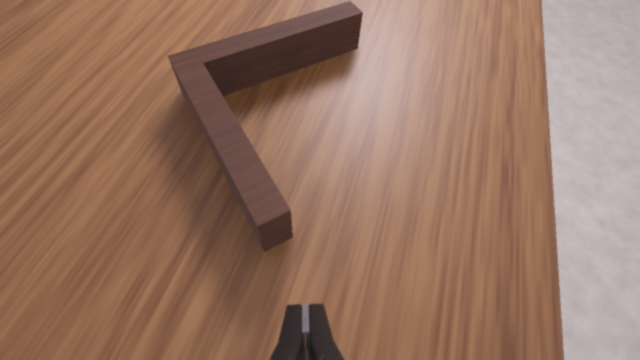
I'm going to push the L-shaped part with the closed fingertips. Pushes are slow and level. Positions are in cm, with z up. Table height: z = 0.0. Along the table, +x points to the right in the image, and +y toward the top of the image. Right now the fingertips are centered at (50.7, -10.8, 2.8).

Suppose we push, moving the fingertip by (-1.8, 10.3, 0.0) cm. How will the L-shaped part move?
It slides along with almost no turn.
